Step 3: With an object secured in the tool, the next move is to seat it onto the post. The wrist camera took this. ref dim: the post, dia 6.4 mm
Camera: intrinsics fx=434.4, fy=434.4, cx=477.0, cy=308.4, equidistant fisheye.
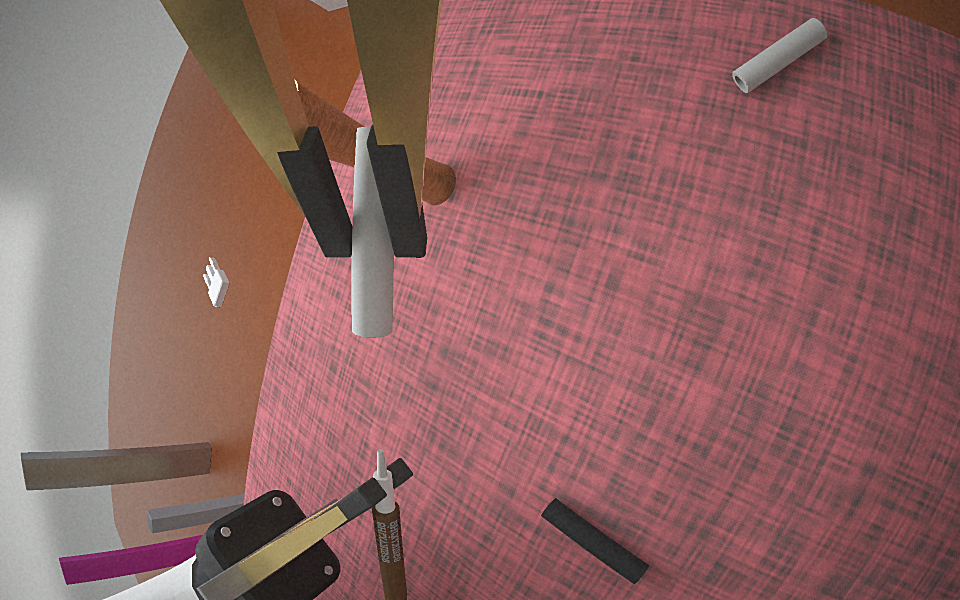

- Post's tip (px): (380, 451)
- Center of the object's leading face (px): (372, 331)
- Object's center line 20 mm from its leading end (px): (372, 257)
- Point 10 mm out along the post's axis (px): (378, 422)
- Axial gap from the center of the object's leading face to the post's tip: 36.2 mm
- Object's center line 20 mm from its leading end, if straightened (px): (370, 257)
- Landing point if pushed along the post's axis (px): (378, 444)
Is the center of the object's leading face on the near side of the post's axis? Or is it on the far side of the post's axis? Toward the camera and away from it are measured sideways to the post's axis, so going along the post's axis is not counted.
Far side
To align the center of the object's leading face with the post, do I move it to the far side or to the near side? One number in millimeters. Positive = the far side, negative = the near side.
-3.7
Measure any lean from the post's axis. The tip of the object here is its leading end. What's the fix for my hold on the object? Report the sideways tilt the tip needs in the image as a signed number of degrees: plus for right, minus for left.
2°
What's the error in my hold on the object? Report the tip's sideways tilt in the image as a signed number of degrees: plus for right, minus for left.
-2°
